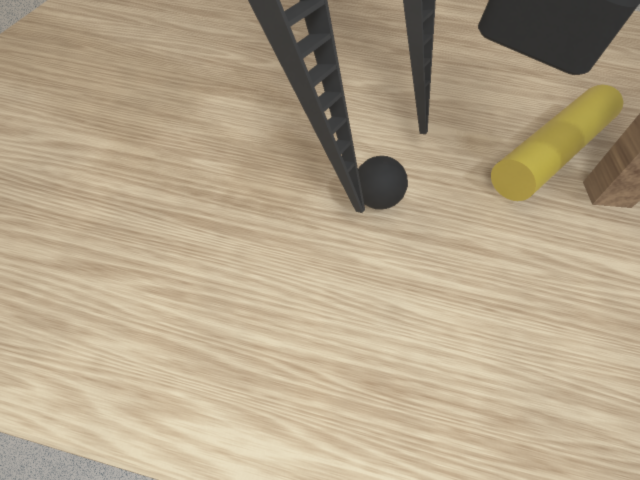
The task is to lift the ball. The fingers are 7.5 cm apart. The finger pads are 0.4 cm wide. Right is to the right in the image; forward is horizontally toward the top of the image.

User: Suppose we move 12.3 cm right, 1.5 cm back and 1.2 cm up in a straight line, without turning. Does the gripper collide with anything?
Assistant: Yes.
